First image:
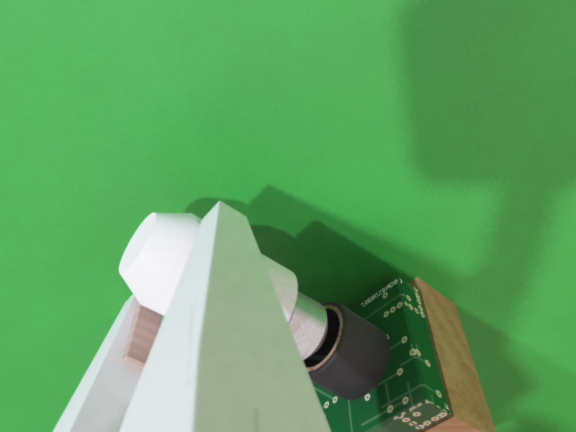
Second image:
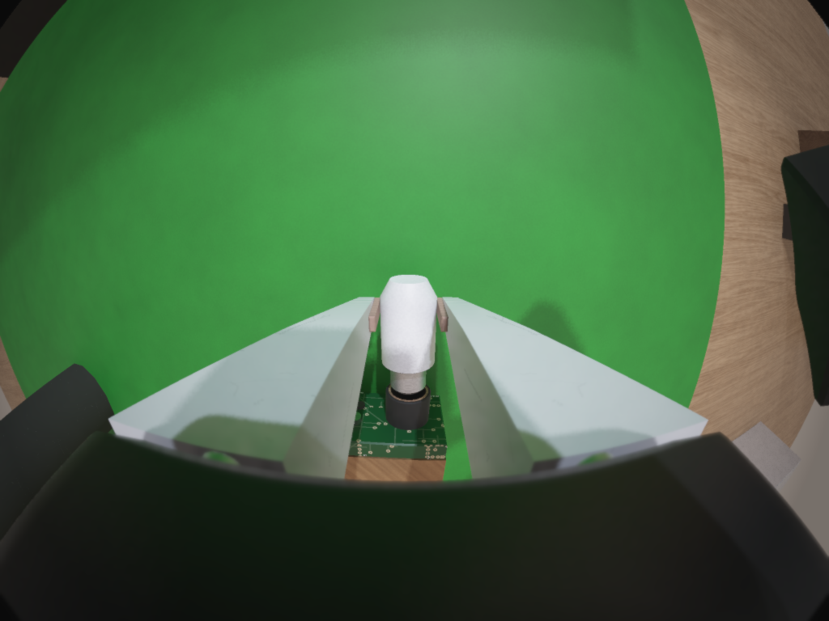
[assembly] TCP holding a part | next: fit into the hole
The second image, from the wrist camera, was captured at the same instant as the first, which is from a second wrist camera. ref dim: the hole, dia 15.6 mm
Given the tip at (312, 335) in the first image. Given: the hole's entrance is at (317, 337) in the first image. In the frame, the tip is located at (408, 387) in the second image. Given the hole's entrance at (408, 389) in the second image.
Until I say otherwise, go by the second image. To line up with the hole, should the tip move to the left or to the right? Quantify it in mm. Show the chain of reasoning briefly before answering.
Tip at (408, 387), hole at (408, 389)
Gap along the axis ≈ 1.3 mm
Pushed straight in, it lands at (408, 390)
Its miss has a component of 0.3 px to the left
Scale that way ≈ 2.28 px/mm
Offset = 0.3 / 2.28 = 0.1 mm
Final answer: Right, 0.1 mm

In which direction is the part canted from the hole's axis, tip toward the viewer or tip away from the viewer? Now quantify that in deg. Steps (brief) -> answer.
If it were straight, the part would be seen about 56° from end-on
It's seen about 56° from end-on
Its tail end leans 56 - 56 = 0°
Final answer: 0°
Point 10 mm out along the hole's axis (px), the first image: (286, 319)
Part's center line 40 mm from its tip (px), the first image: (172, 261)
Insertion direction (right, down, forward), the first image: [0.75, 0.51, 0.43]
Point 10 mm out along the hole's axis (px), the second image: (409, 370)
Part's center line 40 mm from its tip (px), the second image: (408, 300)
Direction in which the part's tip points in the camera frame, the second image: [-0.01, 0.94, 0.34]
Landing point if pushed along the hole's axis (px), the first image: (316, 337)
